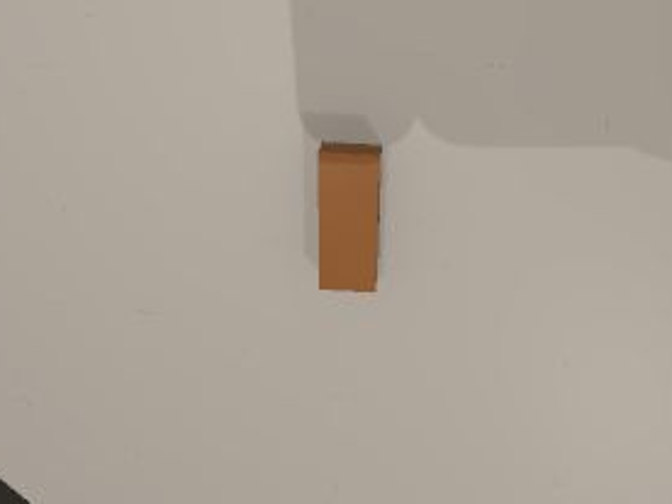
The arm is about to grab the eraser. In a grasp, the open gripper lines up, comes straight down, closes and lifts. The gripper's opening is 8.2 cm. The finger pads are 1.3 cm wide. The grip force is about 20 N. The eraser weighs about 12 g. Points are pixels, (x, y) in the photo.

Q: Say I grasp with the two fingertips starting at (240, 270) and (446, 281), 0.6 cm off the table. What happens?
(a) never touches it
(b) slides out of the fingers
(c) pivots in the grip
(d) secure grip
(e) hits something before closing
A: d
